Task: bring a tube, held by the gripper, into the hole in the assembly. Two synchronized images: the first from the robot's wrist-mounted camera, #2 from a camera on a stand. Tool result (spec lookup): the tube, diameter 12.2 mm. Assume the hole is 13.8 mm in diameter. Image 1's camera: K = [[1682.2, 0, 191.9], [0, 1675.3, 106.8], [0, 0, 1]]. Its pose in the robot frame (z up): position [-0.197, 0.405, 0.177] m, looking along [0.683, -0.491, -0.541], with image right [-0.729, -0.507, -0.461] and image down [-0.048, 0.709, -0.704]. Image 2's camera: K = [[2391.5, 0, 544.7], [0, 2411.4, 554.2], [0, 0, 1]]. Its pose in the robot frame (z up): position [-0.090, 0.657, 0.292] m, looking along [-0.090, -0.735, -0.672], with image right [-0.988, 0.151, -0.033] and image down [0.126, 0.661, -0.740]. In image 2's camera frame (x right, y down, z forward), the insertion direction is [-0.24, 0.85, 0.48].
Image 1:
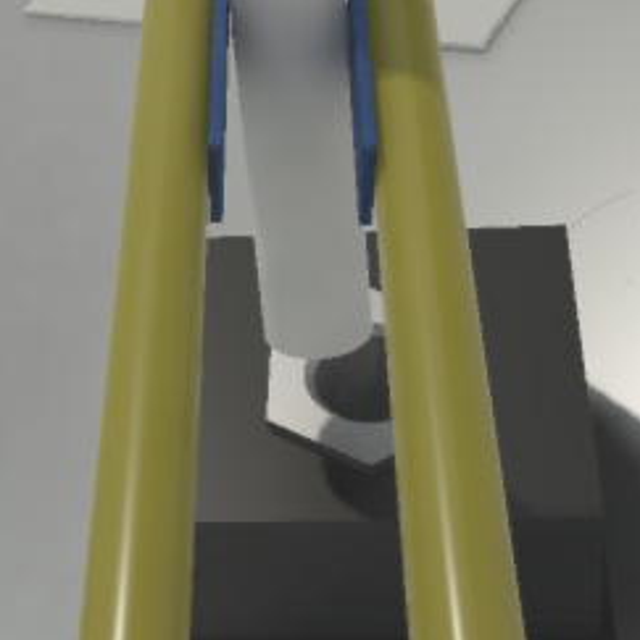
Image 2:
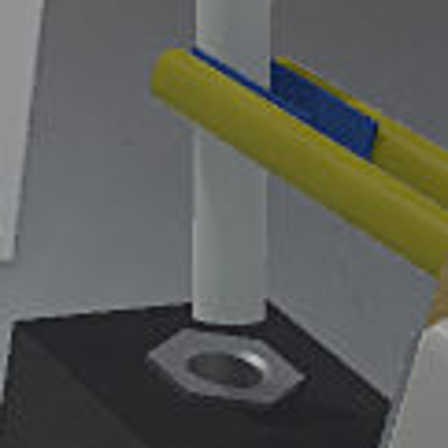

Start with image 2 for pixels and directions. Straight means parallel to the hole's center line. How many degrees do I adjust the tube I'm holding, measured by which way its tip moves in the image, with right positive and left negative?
-10°

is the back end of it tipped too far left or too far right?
left

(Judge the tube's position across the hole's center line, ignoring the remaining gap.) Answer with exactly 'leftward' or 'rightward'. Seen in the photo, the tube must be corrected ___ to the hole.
rightward

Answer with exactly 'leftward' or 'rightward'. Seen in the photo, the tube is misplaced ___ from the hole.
leftward

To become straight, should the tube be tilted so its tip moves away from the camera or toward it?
It should be tilted so its tip moves away from the camera.

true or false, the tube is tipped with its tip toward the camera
true

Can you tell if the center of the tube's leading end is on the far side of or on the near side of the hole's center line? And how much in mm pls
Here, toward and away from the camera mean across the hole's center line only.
Near side, 6.6 mm

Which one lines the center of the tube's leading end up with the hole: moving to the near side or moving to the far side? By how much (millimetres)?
Far side, 6.6 mm
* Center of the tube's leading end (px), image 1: (318, 329)
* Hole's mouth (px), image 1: (370, 371)
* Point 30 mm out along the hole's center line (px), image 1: (353, 187)
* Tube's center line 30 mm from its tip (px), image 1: (295, 89)
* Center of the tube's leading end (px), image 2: (228, 316)
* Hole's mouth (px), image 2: (226, 365)
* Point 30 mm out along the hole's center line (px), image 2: (257, 208)
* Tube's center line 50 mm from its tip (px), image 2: (233, 15)
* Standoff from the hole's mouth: 12.3 mm
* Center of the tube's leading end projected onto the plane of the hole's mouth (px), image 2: (215, 380)
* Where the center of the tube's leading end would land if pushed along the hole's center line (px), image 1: (326, 401)

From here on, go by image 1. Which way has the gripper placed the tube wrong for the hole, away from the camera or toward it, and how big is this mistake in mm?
Toward the camera, 3.9 mm.

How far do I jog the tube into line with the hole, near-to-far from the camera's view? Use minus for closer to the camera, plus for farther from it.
+3.9 mm
